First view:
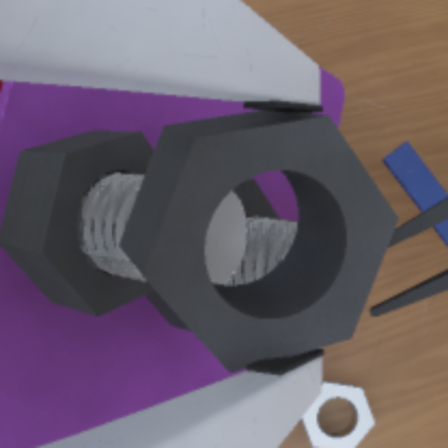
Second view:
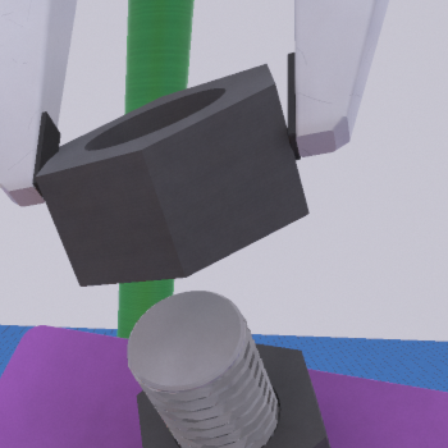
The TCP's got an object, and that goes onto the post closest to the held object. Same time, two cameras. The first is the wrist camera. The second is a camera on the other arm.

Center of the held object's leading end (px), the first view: [236, 220]
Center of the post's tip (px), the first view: [211, 236]
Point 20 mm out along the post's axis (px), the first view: [285, 246]
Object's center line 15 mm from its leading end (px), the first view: [266, 238]
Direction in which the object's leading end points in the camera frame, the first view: [-0.50, -0.15, 0.85]
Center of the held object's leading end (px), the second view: [190, 231]
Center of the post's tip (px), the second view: [182, 337]
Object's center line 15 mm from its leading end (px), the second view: [163, 150]
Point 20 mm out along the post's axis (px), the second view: [148, 272]
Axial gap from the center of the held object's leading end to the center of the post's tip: 17.1 mm
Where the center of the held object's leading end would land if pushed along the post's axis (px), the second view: [215, 289]
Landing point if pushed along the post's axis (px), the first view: [174, 212]
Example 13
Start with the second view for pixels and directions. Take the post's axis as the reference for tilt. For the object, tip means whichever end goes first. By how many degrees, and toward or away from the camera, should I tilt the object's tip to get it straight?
27.2 degrees, away from the camera.
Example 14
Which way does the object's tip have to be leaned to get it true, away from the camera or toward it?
Away
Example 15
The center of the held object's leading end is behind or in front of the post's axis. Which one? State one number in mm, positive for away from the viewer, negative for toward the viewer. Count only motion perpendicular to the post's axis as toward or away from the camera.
+7.3
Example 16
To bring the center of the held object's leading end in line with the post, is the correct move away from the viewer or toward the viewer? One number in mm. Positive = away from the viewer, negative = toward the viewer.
-7.3
